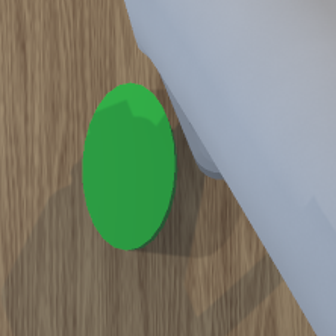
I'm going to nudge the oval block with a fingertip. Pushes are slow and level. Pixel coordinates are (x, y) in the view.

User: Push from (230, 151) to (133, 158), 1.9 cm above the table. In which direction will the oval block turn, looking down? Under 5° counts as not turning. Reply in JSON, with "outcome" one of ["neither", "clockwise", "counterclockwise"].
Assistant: {"outcome": "counterclockwise"}
